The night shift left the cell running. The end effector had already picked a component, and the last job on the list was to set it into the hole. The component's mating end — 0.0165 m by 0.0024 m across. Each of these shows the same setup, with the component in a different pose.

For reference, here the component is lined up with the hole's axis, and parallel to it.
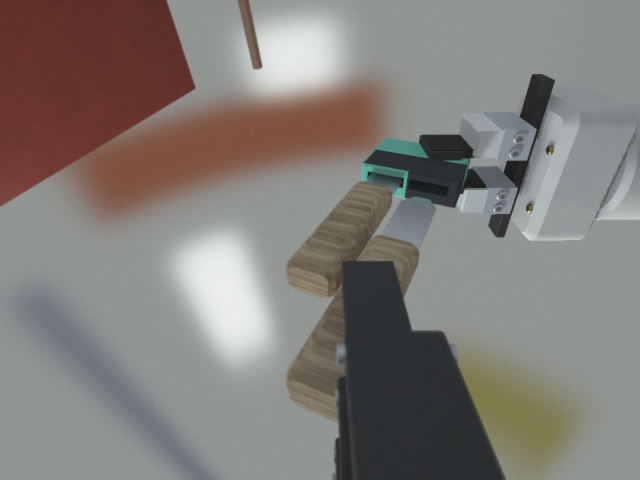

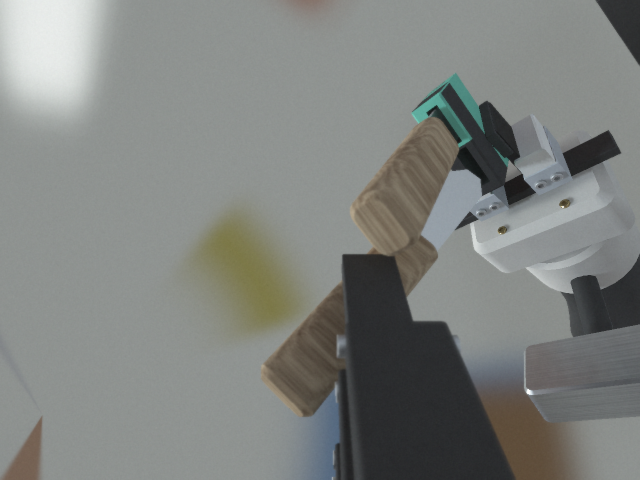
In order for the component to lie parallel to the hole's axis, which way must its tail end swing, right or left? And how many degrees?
Right, 14°

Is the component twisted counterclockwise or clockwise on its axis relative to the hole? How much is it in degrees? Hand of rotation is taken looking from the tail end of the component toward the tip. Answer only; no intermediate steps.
Counterclockwise, 23°

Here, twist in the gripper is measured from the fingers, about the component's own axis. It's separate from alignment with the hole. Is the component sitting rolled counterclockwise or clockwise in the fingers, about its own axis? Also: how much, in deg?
Clockwise, 25°

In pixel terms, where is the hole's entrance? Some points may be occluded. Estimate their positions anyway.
(472, 167)

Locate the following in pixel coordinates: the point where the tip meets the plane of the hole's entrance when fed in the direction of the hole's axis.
(476, 164)

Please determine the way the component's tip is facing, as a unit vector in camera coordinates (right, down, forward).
[0.64, -0.61, 0.47]

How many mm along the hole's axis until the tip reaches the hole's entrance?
13 mm

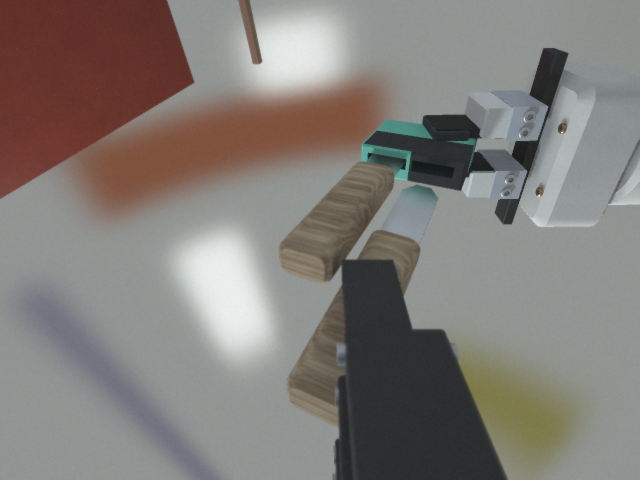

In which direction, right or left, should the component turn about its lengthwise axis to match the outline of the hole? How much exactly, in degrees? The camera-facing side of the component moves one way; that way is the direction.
Left, 4°

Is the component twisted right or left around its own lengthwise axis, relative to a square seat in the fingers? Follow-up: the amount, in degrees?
Right, 4°

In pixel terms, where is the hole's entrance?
(432, 169)

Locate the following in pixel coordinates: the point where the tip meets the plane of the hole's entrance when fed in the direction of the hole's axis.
(427, 181)

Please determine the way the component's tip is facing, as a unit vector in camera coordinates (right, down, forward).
[0.42, -0.58, 0.70]

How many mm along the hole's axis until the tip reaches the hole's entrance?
7 mm

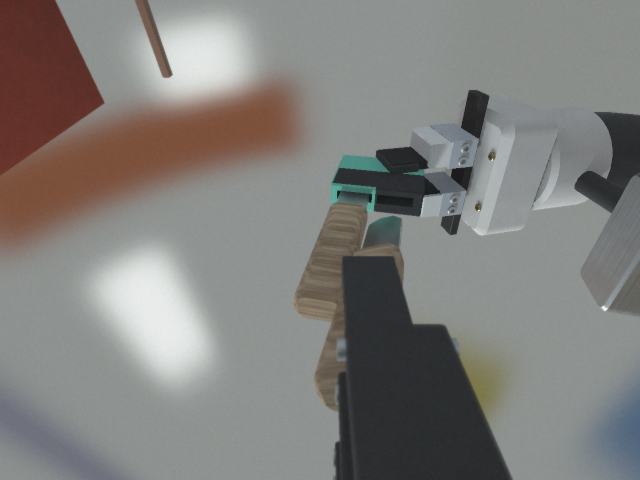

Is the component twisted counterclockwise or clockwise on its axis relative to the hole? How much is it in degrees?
Counterclockwise, 20°

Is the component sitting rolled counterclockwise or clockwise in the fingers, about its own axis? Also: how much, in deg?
Counterclockwise, 20°

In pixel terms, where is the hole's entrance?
(394, 200)

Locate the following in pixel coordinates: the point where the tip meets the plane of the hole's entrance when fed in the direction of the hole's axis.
(389, 200)

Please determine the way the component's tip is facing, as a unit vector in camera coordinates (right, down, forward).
[0.22, -0.41, 0.88]

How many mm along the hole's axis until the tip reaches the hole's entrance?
19 mm

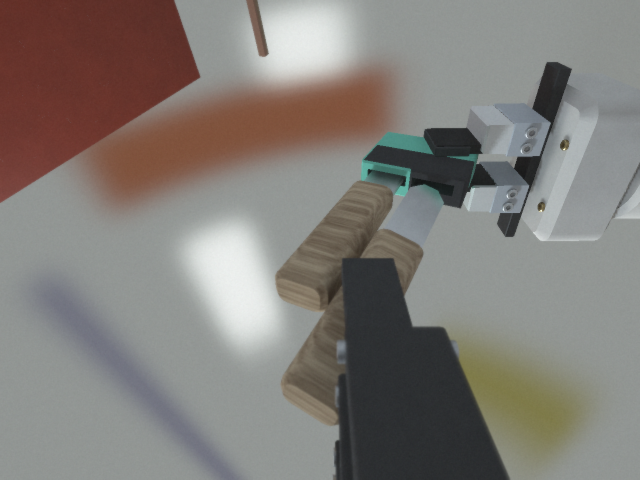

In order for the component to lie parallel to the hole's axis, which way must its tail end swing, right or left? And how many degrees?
Right, 1°

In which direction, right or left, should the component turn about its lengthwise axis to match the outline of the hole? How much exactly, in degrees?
Left, 15°

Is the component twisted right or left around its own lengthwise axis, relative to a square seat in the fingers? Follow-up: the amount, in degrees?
Right, 15°

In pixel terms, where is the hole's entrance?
(431, 186)

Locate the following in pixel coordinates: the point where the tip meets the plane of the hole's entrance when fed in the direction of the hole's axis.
(431, 186)

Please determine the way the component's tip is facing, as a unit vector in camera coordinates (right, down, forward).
[0.46, -0.57, 0.68]

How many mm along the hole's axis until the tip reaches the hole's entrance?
2 mm

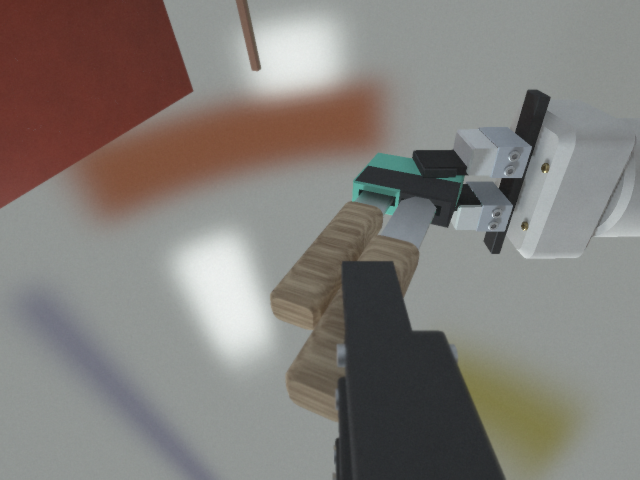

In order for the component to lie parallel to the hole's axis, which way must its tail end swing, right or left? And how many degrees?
0°

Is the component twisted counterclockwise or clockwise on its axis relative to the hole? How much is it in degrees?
0°

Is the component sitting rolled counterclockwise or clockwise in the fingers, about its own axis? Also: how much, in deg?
0°

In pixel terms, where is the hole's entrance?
(420, 207)

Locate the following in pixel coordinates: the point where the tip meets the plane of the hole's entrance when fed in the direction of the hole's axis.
(422, 197)

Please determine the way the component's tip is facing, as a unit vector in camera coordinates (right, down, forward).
[0.42, -0.52, 0.74]

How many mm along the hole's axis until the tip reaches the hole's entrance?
2 mm

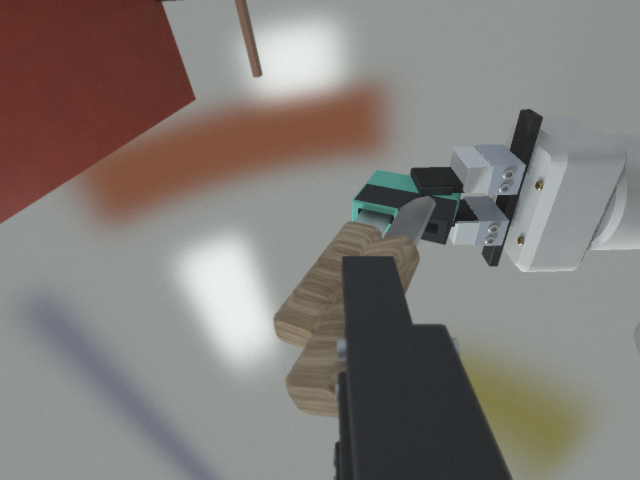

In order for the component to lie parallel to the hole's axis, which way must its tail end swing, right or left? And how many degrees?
0°

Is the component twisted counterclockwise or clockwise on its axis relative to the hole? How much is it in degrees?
Counterclockwise, 27°

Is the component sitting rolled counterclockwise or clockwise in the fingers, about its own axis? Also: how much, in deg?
Counterclockwise, 28°

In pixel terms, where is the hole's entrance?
(417, 225)

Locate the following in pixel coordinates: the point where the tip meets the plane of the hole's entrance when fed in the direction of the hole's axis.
(422, 196)

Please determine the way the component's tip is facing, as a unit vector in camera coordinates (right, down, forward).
[0.42, -0.52, 0.74]

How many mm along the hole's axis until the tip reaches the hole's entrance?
2 mm

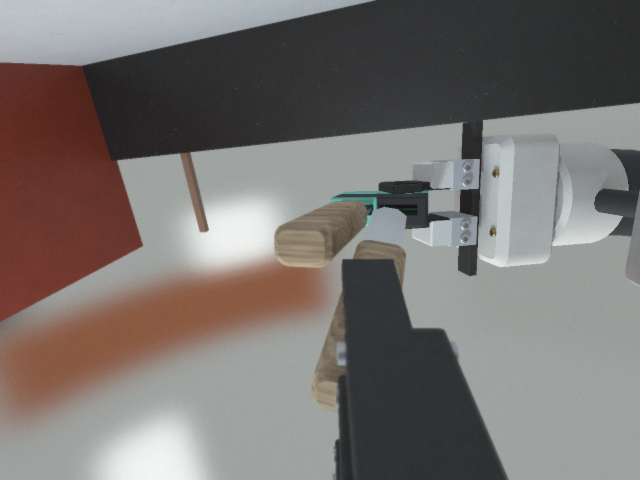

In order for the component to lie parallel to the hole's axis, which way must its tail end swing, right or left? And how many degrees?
Left, 1°

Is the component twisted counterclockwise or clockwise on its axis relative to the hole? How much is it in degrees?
Clockwise, 10°

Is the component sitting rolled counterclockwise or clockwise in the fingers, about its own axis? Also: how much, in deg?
Clockwise, 2°

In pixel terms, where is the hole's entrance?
(397, 209)

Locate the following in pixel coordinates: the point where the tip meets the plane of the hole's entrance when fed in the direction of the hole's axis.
(392, 207)

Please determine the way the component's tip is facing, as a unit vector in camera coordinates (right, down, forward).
[0.24, -0.47, 0.85]

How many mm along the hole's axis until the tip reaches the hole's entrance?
Can't tell exactly from nearly end-on: probably 0 to 14 mm. A side view would settle it.
